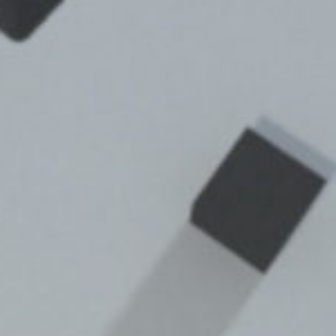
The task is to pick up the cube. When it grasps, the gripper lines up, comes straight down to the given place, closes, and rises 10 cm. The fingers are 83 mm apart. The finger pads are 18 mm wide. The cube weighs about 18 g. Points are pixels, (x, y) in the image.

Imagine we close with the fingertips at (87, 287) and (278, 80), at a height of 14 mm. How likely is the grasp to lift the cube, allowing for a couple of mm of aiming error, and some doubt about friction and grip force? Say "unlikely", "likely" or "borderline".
borderline
